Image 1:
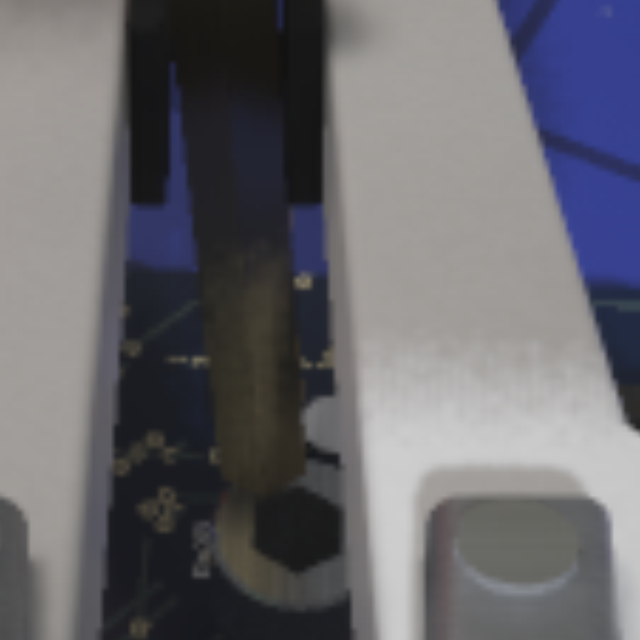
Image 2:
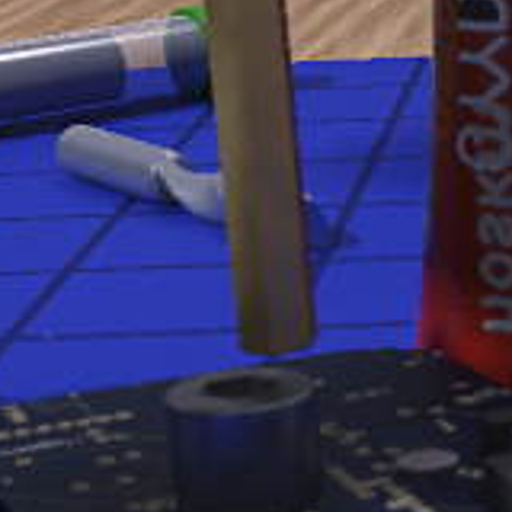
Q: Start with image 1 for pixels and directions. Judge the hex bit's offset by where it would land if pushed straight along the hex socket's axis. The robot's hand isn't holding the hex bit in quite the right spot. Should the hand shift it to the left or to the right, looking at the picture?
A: It should shift it to the right.
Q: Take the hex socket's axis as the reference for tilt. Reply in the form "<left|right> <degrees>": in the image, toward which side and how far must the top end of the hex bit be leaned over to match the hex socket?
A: right 4
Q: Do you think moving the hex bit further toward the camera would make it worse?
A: No
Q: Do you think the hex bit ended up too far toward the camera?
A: No
